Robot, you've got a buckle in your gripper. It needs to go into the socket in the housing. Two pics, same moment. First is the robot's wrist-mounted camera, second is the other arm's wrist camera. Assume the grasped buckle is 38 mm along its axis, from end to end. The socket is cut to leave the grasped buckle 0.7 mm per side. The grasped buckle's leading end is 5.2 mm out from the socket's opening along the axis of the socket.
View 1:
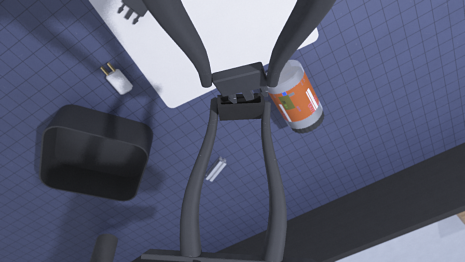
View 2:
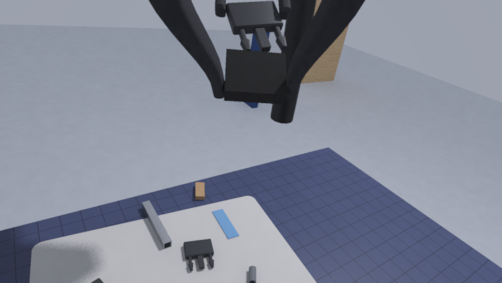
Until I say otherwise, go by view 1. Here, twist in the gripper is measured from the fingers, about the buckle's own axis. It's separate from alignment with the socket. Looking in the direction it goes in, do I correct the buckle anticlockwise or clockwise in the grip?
clockwise
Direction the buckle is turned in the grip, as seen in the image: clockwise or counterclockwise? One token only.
counterclockwise
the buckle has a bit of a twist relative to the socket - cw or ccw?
ccw
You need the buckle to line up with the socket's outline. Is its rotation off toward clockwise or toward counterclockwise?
It's off toward counterclockwise.
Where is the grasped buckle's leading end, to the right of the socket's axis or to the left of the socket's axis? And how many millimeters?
Right, 7 mm
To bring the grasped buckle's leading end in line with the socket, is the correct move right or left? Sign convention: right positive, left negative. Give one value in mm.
-7
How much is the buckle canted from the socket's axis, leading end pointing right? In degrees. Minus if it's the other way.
+16
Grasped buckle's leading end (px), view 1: x=250, y=97
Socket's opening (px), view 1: x=240, y=100
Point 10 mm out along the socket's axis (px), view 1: x=240, y=94
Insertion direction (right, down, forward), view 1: [-0.01, 0.32, 0.95]
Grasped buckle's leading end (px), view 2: x=266, y=50
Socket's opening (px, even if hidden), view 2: x=255, y=56
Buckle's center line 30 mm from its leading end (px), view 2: x=253, y=14
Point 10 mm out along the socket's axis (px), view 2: x=255, y=43
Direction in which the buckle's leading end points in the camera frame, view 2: [0.27, 0.87, -0.41]
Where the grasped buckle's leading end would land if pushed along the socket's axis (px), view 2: x=266, y=56
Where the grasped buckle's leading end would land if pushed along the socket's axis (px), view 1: x=249, y=100
